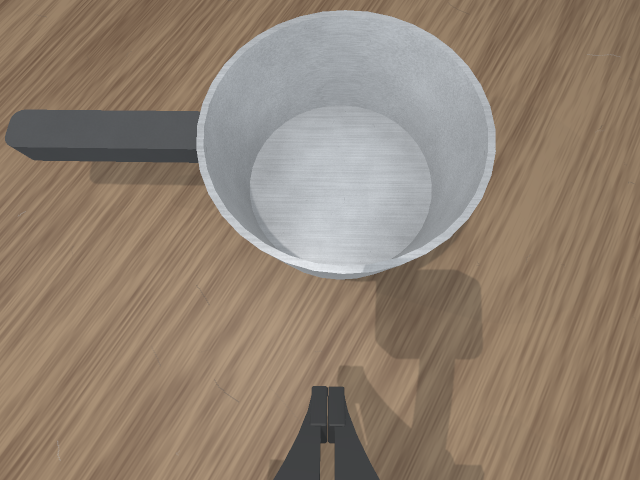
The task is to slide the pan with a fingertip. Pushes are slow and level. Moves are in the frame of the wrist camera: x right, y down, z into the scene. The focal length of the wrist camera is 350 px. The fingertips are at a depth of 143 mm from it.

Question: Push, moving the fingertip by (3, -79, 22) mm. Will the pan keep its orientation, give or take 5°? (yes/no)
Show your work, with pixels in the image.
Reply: The push goes from (328, 394) to (332, 206).
In the image, it goes mostly up.
The center of mass is at (332, 167). Projected to the push's height, it's at (333, 132).
The push's line passes through the center of mass.
Pushing up, through the center of mass, slides it with almost no turn.
Answer: yes

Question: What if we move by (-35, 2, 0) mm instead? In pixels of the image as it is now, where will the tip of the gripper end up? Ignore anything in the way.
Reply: (242, 400)

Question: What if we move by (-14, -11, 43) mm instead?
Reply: (298, 337)
